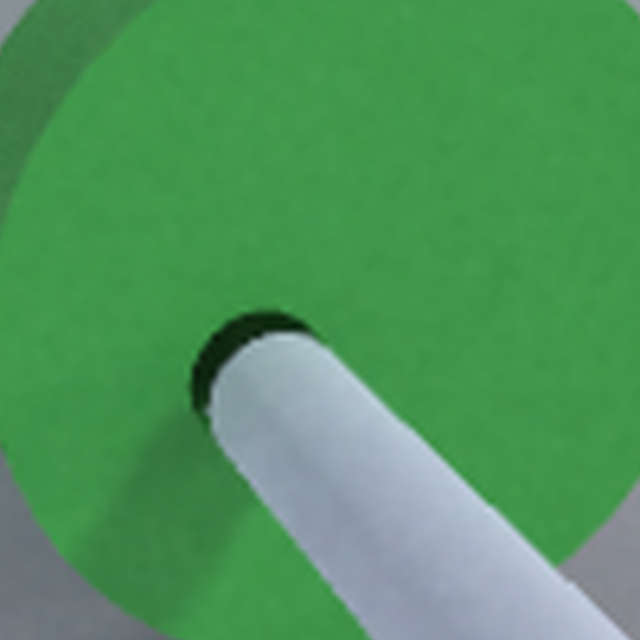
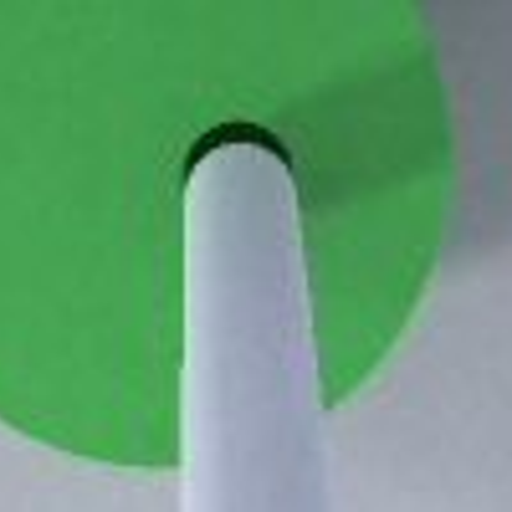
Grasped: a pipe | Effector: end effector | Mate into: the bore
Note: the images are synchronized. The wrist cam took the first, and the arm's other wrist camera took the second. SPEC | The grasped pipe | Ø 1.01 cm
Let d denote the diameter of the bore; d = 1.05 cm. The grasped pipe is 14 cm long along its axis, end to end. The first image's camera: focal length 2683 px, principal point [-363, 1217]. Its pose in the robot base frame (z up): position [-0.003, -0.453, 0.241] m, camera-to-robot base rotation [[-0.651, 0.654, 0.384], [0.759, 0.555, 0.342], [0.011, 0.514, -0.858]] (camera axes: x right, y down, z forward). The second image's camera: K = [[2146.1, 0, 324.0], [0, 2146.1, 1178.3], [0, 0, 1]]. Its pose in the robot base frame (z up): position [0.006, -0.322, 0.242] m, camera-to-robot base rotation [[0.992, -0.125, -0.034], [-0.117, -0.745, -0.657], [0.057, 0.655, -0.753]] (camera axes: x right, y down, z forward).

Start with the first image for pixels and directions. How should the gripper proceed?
It's lined up and straight, so push it straight in.
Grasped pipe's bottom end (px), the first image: [276, 402]
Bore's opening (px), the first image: [259, 381]
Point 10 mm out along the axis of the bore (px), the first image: [287, 414]
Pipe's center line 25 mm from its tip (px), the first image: [362, 497]
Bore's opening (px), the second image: [238, 182]
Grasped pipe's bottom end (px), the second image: [240, 203]
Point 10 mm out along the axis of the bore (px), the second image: [241, 217]
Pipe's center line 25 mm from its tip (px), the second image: [246, 298]
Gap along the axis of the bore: 6.3 mm
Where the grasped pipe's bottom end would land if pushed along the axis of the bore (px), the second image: [239, 182]
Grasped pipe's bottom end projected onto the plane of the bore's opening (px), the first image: [259, 381]
